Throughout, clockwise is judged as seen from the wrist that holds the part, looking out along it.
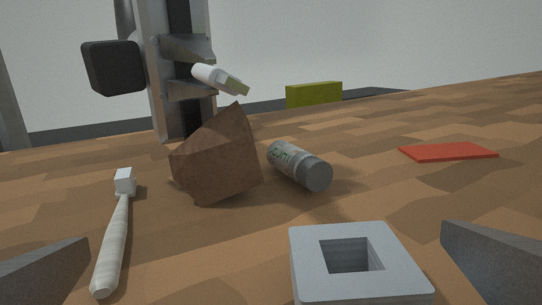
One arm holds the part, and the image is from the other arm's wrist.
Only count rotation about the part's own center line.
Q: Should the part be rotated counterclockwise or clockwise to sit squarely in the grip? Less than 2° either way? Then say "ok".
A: clockwise
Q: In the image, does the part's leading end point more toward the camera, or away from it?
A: toward
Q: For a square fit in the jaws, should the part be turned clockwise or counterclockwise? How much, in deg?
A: clockwise, 32°
